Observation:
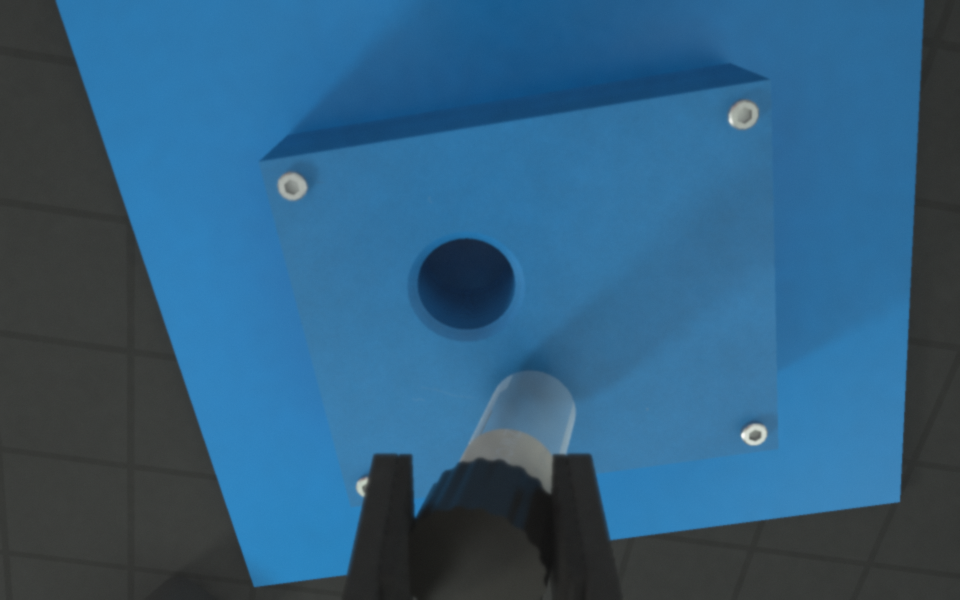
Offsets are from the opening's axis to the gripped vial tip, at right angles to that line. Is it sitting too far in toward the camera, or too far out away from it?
Too far out away from it

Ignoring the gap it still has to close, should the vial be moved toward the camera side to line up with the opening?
Yes

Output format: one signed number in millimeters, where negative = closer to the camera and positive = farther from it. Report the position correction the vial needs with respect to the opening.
-26.1

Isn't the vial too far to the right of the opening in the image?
Yes

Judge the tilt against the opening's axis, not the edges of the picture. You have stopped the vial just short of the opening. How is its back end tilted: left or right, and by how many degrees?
Left, 13°

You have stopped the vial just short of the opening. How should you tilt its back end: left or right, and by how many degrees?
Right, 13°

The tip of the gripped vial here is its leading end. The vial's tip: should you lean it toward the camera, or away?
toward
